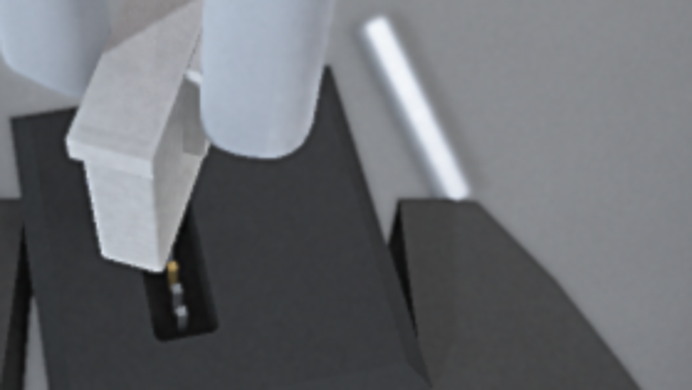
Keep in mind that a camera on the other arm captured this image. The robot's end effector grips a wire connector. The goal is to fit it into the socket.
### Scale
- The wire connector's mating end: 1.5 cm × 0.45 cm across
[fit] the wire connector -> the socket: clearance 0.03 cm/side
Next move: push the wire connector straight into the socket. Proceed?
No. Turn the wire connector 29° counterclockwise, as seen from its rear end. Then slide it straight in.

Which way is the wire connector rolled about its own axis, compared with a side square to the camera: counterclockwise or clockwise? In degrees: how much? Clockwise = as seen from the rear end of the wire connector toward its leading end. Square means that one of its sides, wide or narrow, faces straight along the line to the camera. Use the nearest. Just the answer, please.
22° clockwise

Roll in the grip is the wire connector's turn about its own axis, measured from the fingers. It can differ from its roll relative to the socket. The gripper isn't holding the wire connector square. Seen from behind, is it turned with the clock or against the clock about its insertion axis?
It's turned against the clock.

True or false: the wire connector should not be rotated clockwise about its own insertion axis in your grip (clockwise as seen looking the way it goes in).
False

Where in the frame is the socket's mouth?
(169, 247)

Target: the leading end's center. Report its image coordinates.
(165, 174)

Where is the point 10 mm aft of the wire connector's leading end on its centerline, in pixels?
(159, 99)

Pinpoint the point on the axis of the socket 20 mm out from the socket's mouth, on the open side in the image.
(165, 115)

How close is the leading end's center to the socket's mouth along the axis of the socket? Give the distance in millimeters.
12 mm

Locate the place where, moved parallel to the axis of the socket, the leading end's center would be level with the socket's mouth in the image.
(167, 245)

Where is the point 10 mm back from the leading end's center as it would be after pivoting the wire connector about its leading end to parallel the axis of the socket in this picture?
(162, 98)

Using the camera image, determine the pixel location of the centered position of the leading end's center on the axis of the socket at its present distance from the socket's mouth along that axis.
(167, 176)
